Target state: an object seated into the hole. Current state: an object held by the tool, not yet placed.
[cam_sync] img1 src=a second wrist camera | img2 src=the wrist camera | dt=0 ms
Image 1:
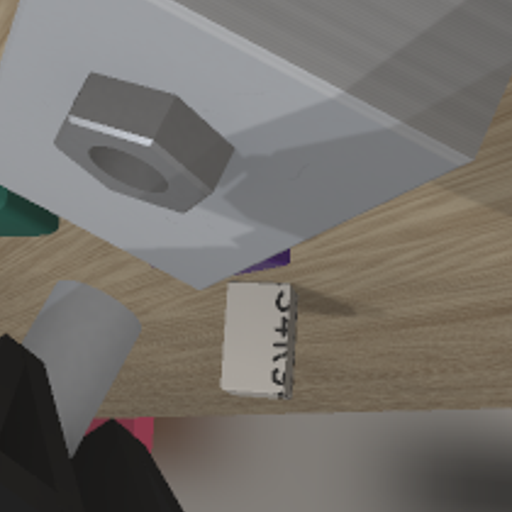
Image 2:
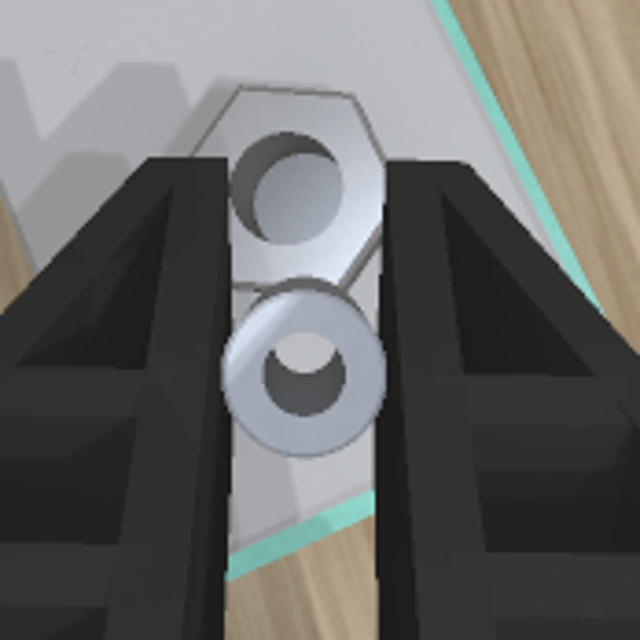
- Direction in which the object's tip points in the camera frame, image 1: [0.50, -0.81, 0.30]
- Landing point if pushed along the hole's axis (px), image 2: [327, 342]

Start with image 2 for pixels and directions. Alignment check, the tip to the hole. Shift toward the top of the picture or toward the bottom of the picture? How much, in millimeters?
9.3 mm up

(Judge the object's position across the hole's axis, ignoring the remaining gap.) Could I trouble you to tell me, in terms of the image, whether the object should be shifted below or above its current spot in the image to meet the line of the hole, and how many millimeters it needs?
Above, 9.3 mm
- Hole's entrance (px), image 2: [286, 188]
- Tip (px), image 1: [98, 307]
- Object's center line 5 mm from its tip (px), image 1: [63, 369]
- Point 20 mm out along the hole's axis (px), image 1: [14, 393]
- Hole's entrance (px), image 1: [128, 169]
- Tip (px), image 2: [304, 340]
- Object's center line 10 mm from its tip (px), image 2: [304, 355]

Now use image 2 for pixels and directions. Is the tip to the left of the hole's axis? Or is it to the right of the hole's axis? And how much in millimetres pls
2.5 mm right

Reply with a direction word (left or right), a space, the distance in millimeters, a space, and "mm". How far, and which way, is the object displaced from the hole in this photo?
right 2.5 mm

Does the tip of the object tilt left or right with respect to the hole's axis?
Left

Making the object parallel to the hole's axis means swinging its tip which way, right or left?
Right
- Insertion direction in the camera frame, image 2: [0.12, 0.21, 0.97]
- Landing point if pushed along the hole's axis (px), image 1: [178, 146]
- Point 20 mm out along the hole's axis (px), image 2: [238, 146]

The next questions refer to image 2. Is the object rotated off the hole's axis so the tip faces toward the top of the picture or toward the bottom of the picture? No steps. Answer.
Up

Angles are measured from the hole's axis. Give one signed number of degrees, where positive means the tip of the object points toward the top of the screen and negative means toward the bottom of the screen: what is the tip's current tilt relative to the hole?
4

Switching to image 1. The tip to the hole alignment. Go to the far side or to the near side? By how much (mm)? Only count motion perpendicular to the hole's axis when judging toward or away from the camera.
9.3 mm to the far side

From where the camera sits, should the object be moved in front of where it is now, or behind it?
behind
